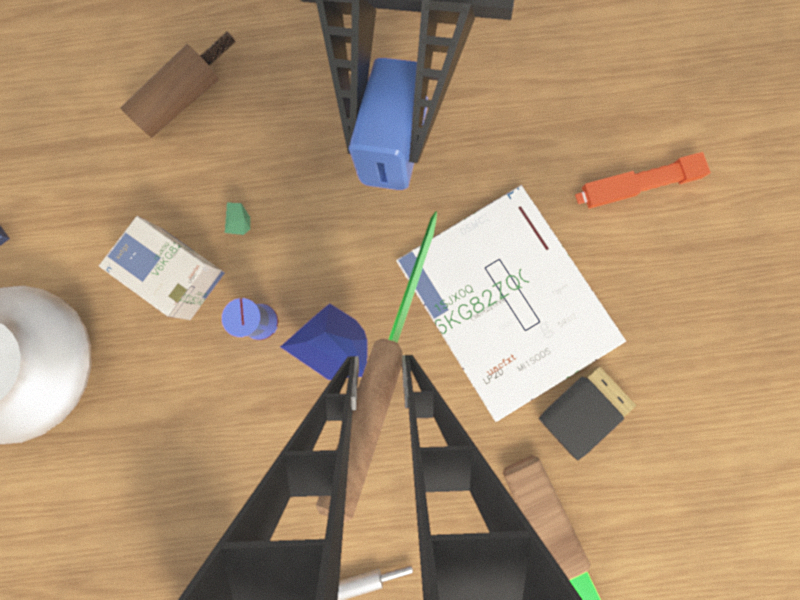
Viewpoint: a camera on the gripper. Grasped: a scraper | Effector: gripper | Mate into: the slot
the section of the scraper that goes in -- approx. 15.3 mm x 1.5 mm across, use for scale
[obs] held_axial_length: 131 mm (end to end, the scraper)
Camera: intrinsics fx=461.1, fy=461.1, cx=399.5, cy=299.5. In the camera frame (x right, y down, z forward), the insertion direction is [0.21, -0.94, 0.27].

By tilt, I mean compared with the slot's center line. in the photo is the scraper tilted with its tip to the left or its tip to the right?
right

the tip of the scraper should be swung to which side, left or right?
left

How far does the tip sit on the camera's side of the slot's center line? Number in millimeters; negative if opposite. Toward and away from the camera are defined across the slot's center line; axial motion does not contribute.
4.8

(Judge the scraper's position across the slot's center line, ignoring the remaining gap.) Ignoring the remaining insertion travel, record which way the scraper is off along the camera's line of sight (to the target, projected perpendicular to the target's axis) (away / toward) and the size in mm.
Toward, 4.8 mm

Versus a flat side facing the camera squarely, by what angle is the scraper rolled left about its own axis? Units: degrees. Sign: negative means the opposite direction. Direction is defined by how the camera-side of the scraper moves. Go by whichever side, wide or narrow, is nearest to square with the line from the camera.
9

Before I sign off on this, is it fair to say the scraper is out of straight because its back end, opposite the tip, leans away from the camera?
No

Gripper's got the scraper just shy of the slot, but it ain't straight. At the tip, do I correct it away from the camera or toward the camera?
Toward

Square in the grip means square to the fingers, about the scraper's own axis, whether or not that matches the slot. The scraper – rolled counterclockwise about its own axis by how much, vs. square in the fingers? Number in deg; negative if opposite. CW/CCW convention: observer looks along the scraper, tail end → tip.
3
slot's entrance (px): (381, 173)
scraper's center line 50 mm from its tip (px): (403, 309)
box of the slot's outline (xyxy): [375, 162, 387, 183]
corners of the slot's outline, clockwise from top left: (375, 162), (383, 163), (387, 183), (380, 182)
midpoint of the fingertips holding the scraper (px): (380, 361)
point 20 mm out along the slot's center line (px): (372, 211)
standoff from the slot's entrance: 16.6 mm
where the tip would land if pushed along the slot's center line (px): (442, 183)
